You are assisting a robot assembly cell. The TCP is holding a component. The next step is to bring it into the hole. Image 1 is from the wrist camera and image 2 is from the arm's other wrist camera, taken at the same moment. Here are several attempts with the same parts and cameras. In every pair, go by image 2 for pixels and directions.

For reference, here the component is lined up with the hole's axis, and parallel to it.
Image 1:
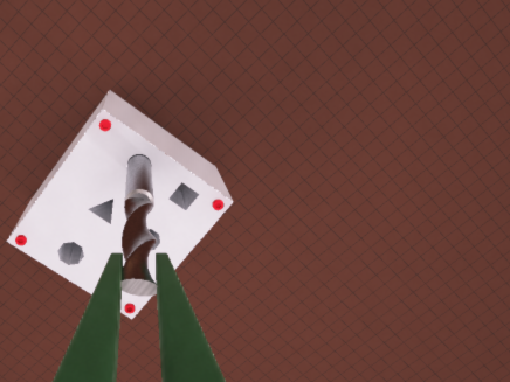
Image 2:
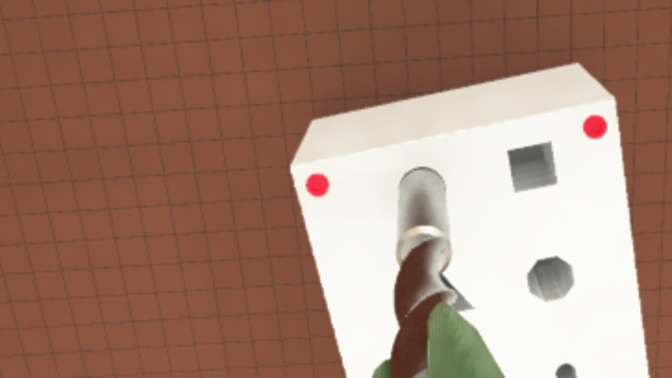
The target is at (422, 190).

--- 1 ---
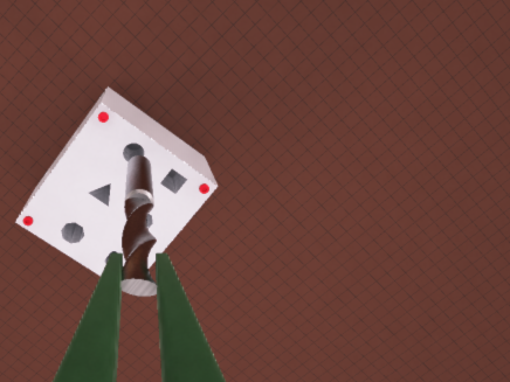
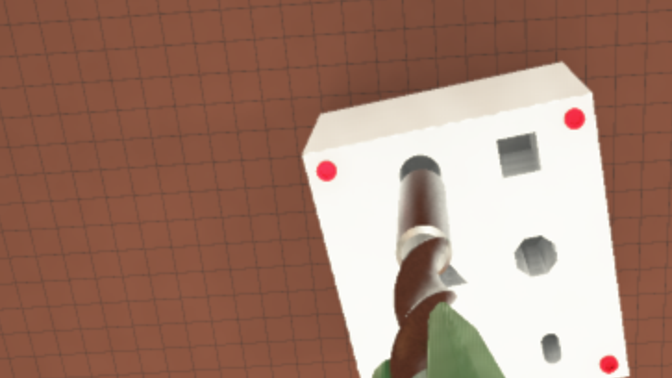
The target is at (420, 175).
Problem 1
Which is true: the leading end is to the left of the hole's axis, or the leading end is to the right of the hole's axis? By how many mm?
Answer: 0 mm
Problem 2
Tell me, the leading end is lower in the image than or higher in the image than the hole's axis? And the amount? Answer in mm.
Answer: Higher, 4 mm
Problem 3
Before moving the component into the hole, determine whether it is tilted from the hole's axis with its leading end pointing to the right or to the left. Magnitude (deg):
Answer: 0°
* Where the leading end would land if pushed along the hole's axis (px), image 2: (421, 162)

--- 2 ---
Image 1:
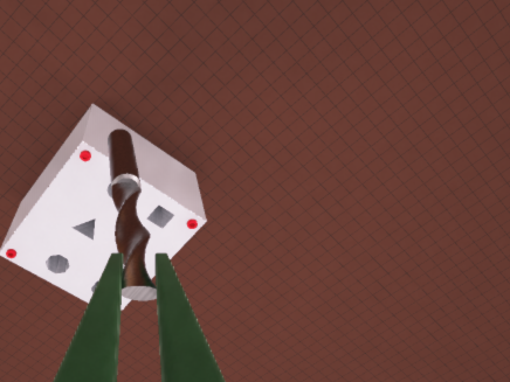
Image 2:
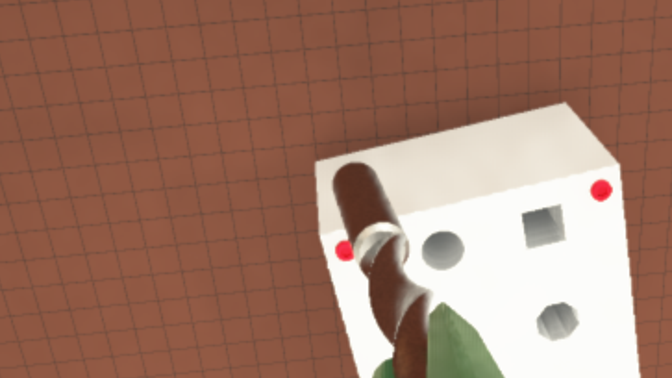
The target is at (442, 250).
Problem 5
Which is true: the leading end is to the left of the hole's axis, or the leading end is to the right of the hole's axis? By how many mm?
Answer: Left, 17 mm
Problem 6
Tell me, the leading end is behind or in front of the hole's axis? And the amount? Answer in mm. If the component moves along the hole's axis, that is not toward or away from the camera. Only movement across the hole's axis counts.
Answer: In front, 27 mm
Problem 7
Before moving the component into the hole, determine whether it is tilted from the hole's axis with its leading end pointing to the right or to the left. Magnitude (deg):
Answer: Left, 4°
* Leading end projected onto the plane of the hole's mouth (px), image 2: (353, 171)

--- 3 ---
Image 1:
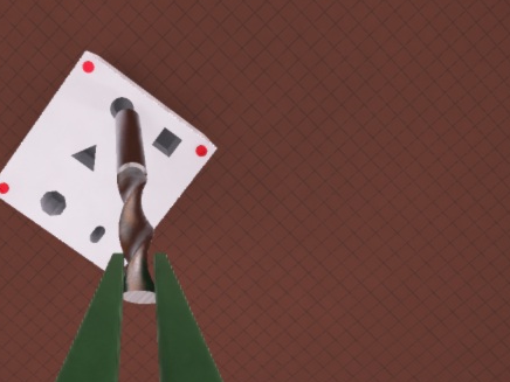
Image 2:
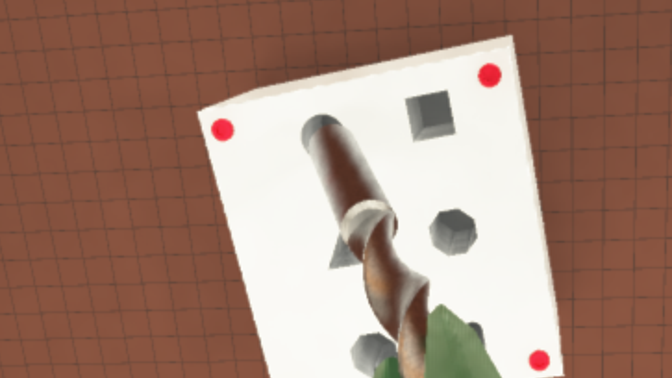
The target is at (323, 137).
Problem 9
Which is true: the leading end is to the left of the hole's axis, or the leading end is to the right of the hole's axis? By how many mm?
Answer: Right, 5 mm
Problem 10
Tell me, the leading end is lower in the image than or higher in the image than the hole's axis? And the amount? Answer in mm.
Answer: 0 mm
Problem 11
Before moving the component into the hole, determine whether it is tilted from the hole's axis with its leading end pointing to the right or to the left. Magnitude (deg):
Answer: Left, 20°
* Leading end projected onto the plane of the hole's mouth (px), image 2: (342, 137)
